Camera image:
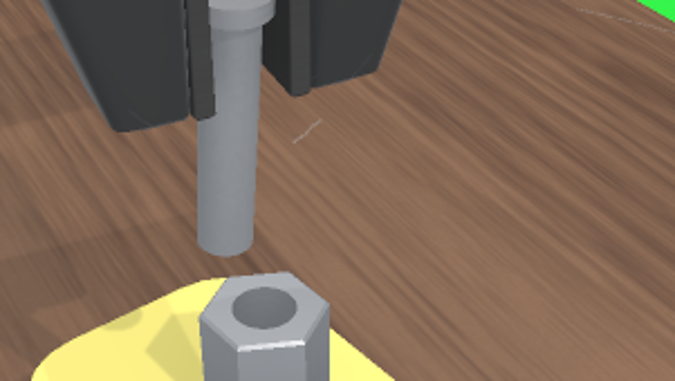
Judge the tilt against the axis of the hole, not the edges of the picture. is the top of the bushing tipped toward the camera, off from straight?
yes

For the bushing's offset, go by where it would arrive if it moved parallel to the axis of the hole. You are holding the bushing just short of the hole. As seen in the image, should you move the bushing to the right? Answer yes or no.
Yes

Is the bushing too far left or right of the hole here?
left

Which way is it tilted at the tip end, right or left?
left

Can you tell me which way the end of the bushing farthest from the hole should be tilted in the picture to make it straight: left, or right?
Left

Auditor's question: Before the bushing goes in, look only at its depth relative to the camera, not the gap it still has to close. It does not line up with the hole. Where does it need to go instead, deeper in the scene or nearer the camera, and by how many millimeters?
Deeper in the scene, 1 mm
